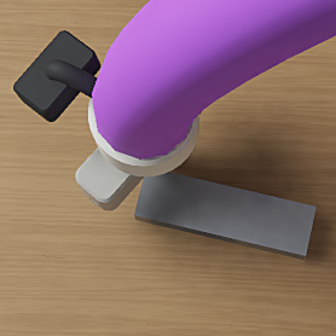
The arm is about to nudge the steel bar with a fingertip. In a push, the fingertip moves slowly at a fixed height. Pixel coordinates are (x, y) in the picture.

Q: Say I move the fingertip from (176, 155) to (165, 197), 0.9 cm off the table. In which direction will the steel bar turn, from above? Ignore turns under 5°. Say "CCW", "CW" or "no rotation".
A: CCW

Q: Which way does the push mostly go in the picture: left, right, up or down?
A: down
